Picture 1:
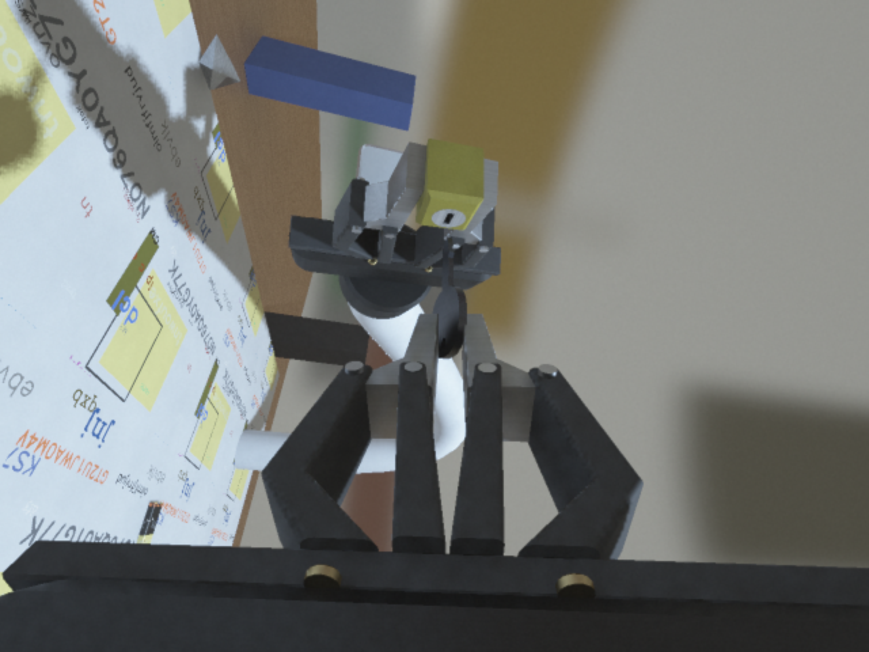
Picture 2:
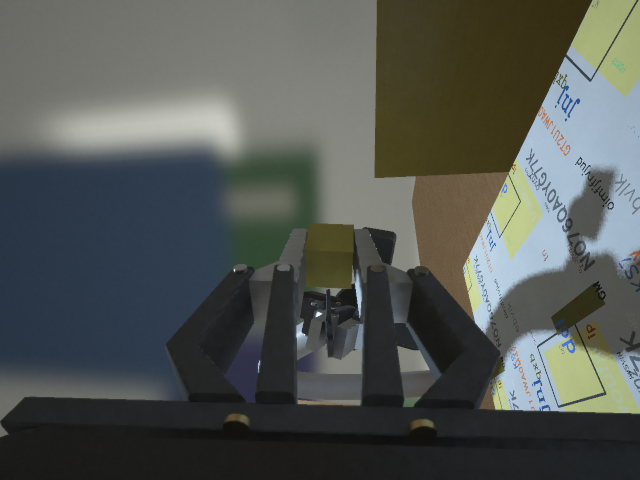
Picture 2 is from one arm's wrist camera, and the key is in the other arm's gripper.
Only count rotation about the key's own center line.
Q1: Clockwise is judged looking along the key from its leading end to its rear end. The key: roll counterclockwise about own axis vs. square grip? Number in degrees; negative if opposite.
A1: 24

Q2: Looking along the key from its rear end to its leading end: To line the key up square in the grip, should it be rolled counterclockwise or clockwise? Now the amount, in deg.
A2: 24° counterclockwise

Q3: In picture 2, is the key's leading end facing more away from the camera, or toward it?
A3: Toward
